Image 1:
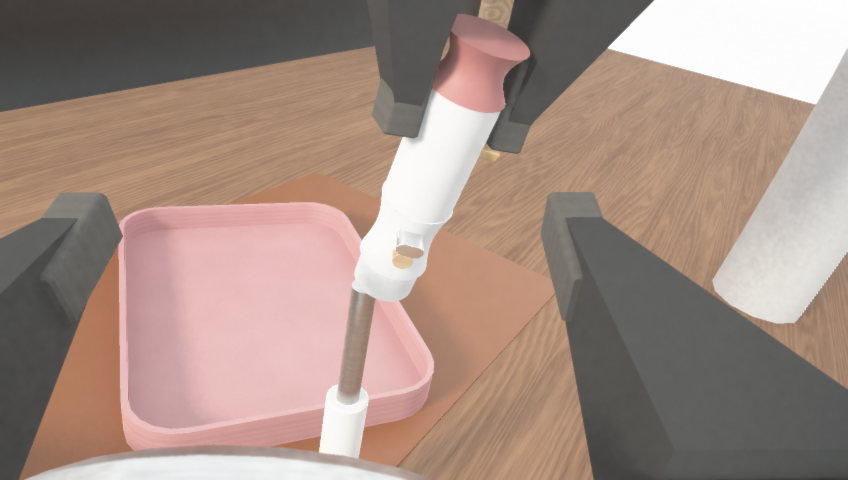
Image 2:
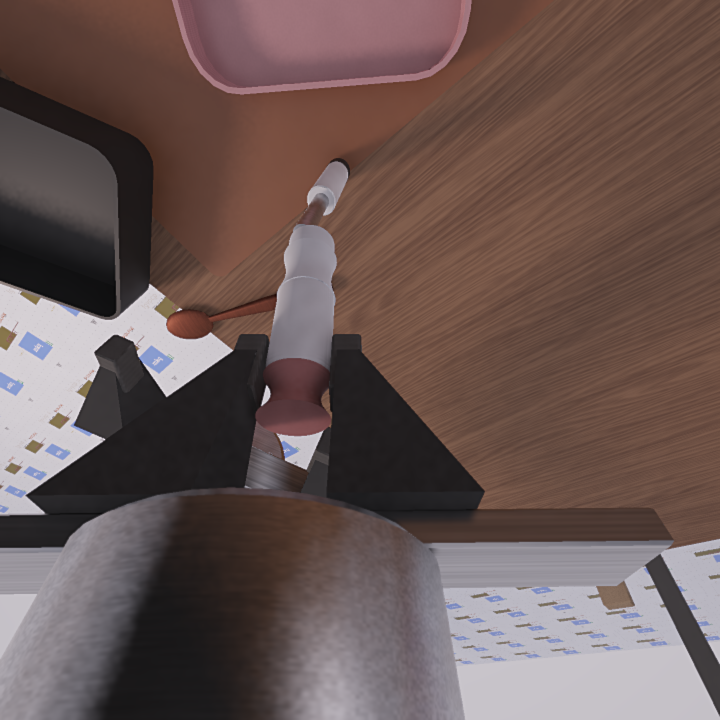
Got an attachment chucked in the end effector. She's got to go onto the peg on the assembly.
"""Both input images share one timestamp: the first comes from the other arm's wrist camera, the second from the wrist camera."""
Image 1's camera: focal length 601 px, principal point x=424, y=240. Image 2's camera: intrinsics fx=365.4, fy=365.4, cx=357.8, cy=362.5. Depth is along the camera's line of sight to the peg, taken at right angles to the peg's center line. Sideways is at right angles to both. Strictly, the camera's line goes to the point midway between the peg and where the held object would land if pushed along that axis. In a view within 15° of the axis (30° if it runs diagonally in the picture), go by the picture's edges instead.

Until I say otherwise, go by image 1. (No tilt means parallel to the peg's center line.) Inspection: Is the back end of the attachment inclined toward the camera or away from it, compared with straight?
The back end is inclined 10.4° toward the camera.
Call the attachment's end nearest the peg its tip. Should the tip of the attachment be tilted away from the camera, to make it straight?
No
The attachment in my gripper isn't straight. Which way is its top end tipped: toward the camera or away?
Toward the camera.
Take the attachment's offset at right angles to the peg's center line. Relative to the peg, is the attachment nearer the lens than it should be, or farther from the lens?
Nearer
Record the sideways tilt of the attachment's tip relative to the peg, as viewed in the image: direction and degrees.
Left, 9.9°
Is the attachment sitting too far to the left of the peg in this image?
No
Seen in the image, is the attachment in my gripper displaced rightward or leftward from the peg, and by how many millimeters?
Rightward, 4.7 mm
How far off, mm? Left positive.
-4.7 mm
